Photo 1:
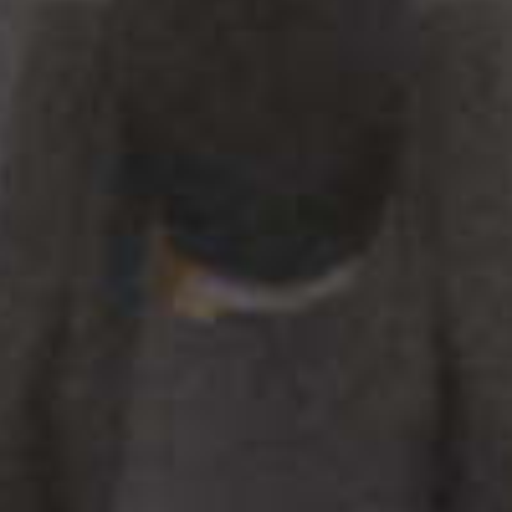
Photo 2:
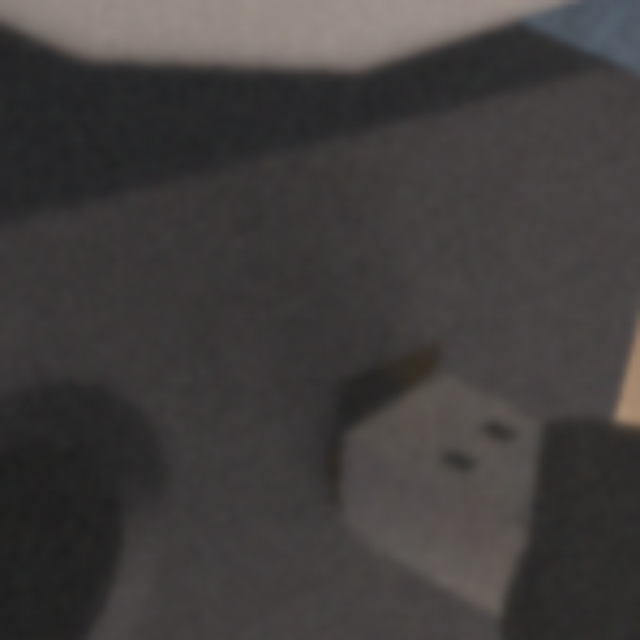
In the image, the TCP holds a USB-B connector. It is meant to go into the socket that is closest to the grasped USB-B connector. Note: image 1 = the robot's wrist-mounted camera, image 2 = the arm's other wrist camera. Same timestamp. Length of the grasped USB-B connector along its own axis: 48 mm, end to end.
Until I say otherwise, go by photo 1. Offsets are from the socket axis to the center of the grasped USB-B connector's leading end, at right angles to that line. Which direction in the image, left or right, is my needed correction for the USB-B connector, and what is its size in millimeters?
Left, 1.6 mm

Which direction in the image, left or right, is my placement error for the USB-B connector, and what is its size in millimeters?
Right, 1.6 mm

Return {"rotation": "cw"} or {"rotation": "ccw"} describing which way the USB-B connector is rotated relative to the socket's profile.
{"rotation": "ccw"}

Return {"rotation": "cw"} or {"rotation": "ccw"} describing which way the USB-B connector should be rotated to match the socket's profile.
{"rotation": "cw"}

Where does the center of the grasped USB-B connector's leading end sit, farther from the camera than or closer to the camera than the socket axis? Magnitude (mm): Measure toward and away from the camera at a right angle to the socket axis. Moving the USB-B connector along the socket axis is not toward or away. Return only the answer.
closer, 0.2 mm

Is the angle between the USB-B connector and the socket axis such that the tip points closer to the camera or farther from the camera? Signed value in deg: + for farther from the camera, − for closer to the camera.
-1
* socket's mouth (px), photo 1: (241, 233)
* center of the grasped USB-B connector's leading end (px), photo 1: (274, 231)
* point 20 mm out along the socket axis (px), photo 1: (222, 97)
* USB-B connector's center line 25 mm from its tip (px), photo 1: (267, 39)
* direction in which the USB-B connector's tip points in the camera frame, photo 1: [-0.02, 0.40, 0.92]
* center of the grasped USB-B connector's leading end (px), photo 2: (386, 455)
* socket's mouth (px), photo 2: (380, 426)
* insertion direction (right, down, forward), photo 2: [-0.84, -0.42, 0.34]
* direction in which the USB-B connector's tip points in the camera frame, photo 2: [-0.85, -0.42, 0.32]
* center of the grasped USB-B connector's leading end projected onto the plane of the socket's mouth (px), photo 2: (378, 451)
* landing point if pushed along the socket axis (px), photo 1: (274, 234)

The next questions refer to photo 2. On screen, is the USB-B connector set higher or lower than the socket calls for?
lower

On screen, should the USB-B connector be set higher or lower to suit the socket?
higher
